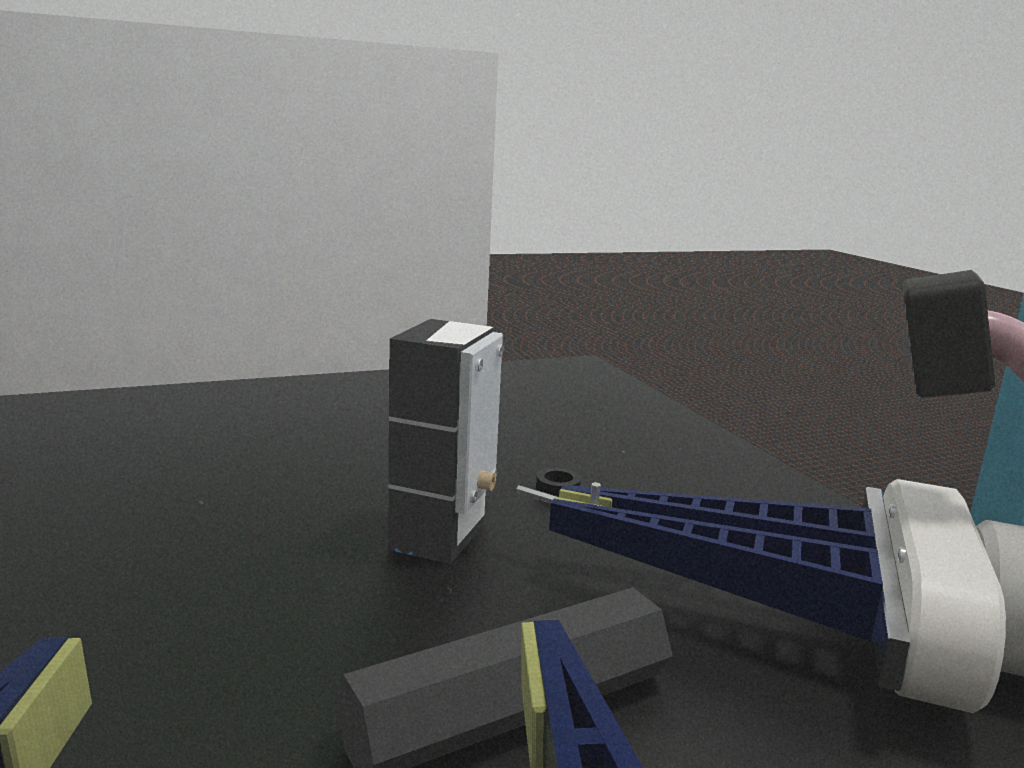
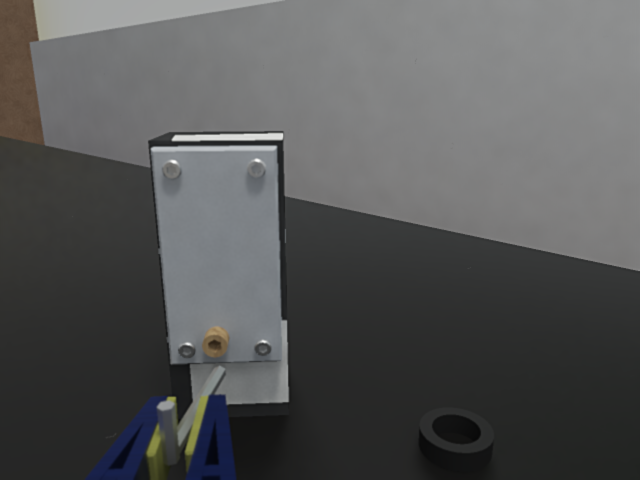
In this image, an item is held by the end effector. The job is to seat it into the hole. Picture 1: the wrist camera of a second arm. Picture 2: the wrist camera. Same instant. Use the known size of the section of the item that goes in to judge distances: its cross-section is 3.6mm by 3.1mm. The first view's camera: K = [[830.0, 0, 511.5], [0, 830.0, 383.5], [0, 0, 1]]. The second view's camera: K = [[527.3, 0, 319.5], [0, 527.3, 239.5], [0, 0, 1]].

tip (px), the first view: (518, 489)
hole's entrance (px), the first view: (492, 481)
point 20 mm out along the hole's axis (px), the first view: (541, 491)
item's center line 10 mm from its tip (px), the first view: (540, 496)
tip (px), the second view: (220, 371)
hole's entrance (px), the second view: (214, 346)
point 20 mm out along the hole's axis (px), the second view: (204, 384)
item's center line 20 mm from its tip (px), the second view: (193, 415)
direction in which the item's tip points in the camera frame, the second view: [0.14, -0.29, 0.95]
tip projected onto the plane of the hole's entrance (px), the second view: (224, 353)
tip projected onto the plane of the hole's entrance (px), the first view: (494, 484)
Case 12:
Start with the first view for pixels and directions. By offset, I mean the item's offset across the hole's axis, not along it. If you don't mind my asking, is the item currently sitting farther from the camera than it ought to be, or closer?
farther
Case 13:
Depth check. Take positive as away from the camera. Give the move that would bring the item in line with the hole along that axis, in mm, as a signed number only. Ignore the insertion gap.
-3.4
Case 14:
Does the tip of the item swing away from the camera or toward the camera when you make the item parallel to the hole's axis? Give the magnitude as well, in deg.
10° toward
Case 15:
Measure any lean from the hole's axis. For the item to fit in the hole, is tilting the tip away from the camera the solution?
No
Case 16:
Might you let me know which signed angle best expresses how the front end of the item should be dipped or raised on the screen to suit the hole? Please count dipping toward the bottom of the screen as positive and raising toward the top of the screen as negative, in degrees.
+5°
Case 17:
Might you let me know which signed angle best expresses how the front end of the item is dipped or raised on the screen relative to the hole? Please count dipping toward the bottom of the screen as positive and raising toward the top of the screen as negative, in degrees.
-5°
